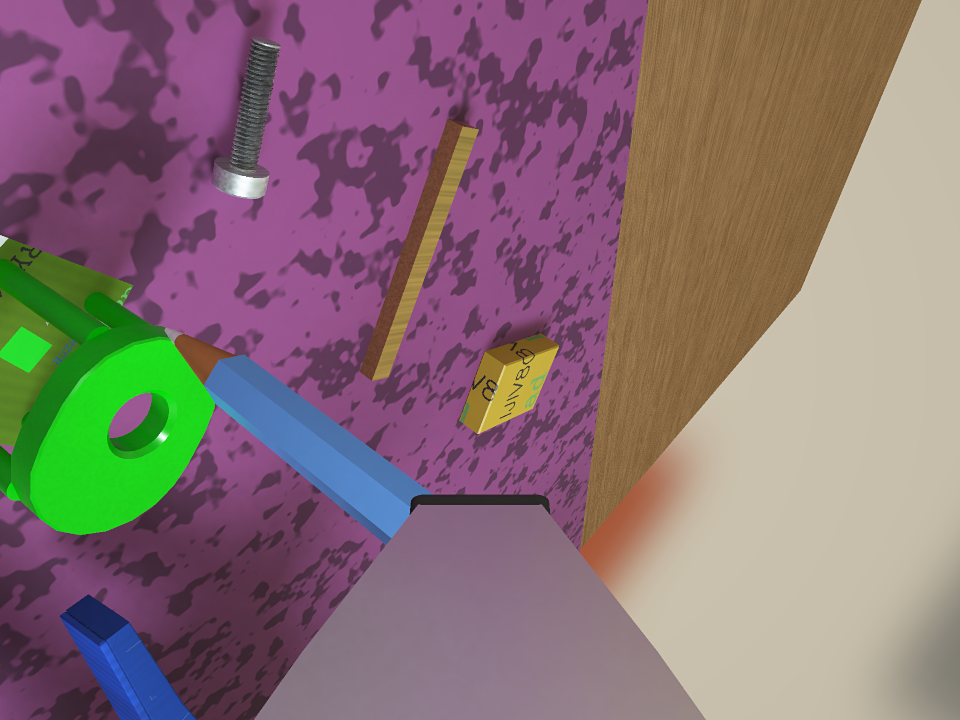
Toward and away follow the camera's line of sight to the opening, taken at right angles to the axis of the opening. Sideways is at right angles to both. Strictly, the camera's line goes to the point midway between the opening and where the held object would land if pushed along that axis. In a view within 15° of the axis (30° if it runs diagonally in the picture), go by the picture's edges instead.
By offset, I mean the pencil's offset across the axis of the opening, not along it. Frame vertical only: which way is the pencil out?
Toward the top

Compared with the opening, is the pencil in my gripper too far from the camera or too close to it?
It's too close to the camera.

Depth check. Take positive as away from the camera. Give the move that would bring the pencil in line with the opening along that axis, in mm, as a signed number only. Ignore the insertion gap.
+13.6

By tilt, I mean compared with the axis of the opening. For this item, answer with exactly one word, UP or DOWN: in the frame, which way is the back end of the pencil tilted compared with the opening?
DOWN

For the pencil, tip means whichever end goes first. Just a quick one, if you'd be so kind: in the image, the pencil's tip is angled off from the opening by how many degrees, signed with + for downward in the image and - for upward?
-4°

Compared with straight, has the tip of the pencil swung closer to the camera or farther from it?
farther

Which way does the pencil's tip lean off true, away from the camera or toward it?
Away
